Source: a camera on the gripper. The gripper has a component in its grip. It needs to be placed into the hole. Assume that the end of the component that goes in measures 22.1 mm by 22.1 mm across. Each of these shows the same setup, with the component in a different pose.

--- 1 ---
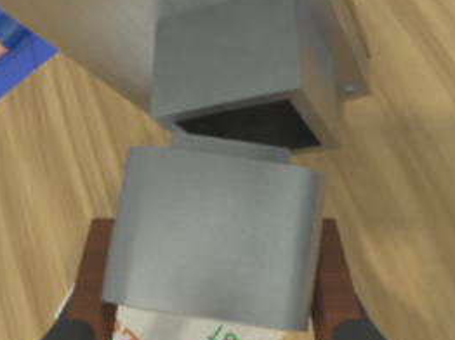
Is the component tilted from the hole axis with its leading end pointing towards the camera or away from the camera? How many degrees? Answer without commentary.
towards, 3.8°
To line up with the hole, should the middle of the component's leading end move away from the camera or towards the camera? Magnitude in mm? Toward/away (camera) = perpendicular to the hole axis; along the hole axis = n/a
away, 3.0 mm
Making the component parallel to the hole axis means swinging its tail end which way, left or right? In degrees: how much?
right, 8.9°
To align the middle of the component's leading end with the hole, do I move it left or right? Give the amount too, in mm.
right, 4.5 mm

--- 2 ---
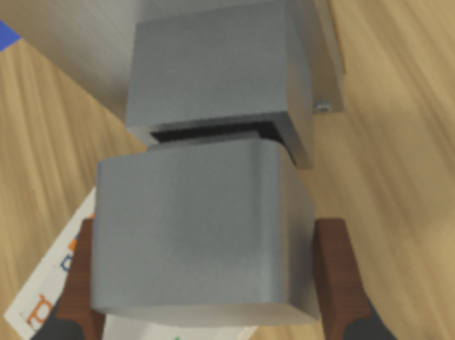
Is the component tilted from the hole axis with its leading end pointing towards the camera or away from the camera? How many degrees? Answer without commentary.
away, 1.1°
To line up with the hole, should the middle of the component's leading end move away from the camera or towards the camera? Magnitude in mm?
towards, 0.6 mm
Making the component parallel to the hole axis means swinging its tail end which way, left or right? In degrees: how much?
left, 2.0°
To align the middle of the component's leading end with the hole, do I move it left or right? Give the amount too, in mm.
right, 1.8 mm

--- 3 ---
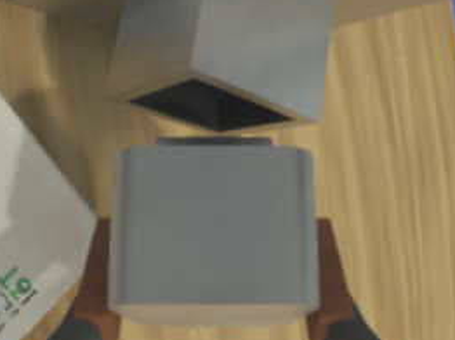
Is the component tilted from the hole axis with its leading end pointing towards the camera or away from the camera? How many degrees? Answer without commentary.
away, 10.0°
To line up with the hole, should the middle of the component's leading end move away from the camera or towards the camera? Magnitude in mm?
towards, 6.4 mm
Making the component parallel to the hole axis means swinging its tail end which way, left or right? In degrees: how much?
left, 8.2°
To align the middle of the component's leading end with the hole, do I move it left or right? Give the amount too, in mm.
left, 2.5 mm
